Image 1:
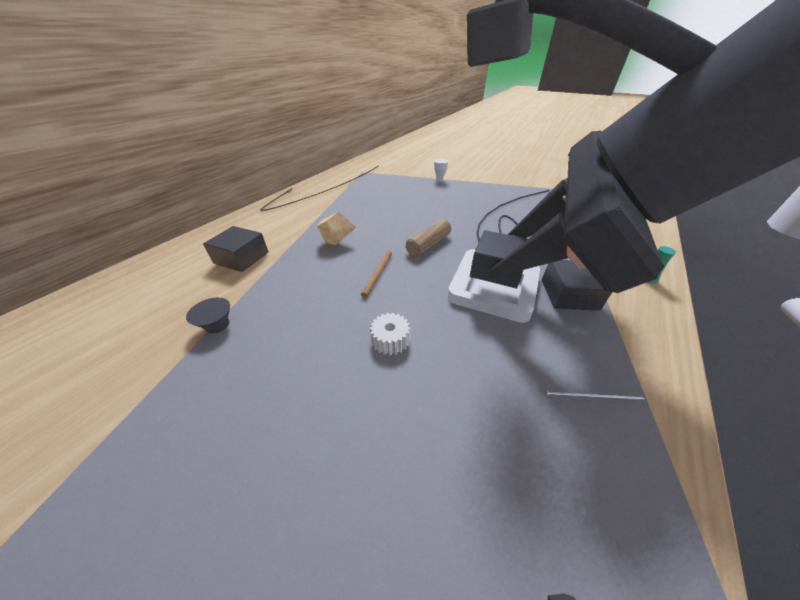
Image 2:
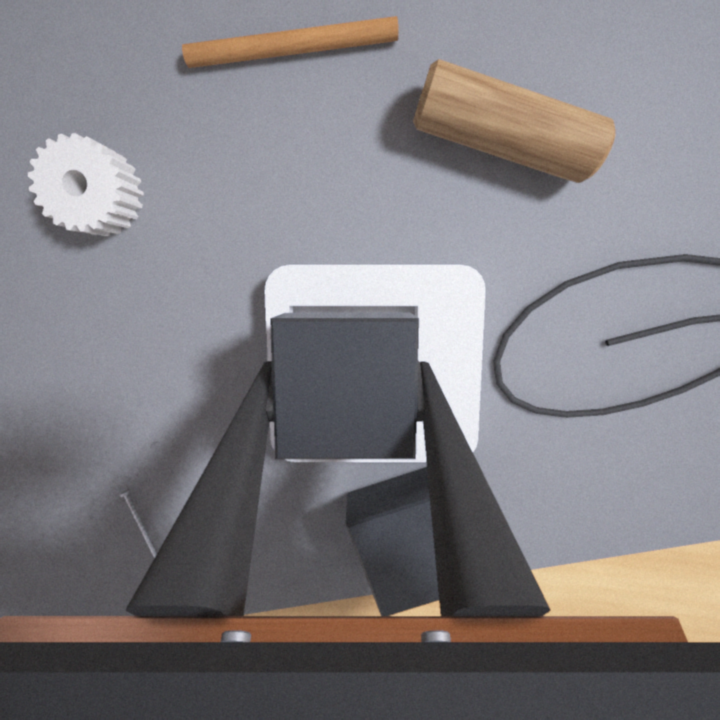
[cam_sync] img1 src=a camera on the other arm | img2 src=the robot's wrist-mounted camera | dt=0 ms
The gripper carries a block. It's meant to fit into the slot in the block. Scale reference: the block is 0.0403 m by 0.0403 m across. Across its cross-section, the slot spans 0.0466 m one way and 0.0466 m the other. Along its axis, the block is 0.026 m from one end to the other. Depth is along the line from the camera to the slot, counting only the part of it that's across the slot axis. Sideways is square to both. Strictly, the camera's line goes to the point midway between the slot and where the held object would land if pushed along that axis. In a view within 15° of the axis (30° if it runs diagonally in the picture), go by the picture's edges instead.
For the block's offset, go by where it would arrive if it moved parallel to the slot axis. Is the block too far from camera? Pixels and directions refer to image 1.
No
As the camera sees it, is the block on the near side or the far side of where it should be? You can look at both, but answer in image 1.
the near side
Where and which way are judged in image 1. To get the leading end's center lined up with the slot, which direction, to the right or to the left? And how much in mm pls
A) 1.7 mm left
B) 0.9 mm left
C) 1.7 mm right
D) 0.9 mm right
C
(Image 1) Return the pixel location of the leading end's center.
(496, 270)
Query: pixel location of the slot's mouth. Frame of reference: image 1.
(495, 282)
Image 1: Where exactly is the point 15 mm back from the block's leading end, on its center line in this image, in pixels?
(500, 256)
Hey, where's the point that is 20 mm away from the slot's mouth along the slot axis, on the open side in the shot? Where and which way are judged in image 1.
(500, 264)
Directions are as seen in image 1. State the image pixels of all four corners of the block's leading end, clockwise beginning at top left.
(479, 254), (521, 264), (515, 288), (470, 277)
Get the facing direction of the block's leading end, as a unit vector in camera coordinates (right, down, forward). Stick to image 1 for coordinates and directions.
[0.00, 0.74, 0.68]
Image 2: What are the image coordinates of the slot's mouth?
(353, 369)
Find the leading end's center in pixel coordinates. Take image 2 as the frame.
(347, 372)
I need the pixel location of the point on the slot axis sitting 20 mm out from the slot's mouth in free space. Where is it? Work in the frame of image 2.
(353, 381)
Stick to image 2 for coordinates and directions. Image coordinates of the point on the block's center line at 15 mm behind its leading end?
(346, 382)
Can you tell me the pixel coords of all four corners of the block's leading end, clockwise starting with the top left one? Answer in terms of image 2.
(288, 315), (406, 315), (403, 427), (292, 427)
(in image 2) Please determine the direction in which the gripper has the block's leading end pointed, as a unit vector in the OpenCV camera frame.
[0.00, -0.17, 0.99]
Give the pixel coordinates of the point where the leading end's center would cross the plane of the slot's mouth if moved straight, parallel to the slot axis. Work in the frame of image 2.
(348, 364)
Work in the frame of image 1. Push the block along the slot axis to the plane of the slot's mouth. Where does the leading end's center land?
(493, 282)
